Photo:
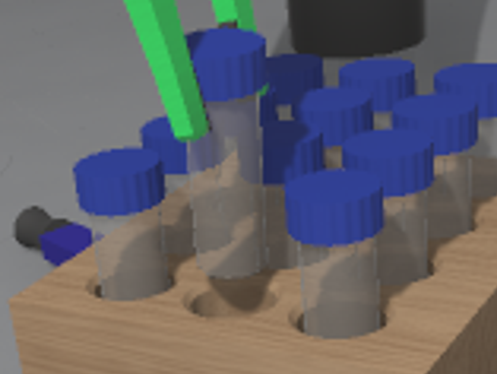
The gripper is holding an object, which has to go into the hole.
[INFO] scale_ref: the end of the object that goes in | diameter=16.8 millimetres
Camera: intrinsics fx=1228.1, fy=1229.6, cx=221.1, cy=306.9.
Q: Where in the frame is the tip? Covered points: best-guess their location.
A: [232, 264]

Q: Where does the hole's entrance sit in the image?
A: [232, 295]

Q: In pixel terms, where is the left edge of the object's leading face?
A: [200, 267]

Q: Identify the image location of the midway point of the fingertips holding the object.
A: [226, 116]

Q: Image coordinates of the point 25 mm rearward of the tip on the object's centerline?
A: [225, 168]

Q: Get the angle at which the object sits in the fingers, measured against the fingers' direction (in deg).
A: 15

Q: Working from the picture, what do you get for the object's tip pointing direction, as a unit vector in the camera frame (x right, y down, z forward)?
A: [0.07, 0.86, 0.50]

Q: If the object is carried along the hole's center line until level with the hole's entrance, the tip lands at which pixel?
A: [234, 282]

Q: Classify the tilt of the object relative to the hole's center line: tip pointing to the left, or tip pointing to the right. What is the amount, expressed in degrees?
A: 2° left

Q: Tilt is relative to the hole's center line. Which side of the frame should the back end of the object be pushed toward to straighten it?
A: Left

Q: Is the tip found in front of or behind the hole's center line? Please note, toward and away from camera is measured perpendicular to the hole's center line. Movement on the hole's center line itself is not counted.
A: behind

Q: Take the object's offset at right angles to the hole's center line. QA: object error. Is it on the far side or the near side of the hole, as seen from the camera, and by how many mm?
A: Far side, 7.4 mm

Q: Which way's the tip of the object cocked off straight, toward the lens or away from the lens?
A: Away

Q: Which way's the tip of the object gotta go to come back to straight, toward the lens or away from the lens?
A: Toward
